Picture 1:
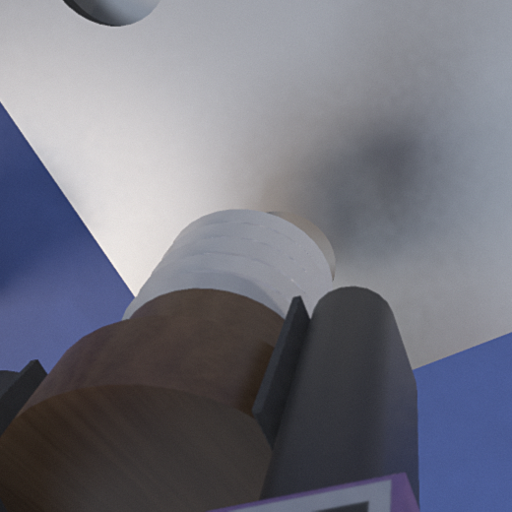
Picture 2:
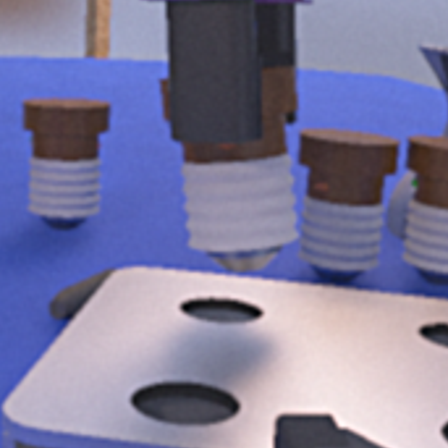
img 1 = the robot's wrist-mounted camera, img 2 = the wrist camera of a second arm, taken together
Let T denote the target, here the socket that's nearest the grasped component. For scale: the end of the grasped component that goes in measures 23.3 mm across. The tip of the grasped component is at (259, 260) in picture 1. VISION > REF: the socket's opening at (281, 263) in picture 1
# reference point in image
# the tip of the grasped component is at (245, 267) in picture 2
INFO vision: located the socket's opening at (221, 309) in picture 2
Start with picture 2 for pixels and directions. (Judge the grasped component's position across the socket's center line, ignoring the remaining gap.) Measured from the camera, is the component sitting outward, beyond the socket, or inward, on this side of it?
Inward
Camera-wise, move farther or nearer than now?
Farther
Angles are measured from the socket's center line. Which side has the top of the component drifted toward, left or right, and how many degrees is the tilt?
Left, 9°
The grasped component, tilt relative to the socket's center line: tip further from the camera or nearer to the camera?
nearer
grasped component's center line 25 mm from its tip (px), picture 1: (229, 333)
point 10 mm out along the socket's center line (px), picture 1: (271, 279)
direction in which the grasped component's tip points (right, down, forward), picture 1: [-0.01, -0.50, 0.87]
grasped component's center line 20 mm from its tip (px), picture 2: (239, 201)
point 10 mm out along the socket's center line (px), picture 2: (224, 278)
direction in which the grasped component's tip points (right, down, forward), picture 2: [0.12, 0.95, 0.28]
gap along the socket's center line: 14.8 mm
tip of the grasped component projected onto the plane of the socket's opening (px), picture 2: (241, 313)
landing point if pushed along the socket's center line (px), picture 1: (275, 237)
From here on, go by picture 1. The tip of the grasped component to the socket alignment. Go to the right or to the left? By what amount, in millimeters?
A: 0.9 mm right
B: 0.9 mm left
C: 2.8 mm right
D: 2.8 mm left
A
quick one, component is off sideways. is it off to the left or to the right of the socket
to the left
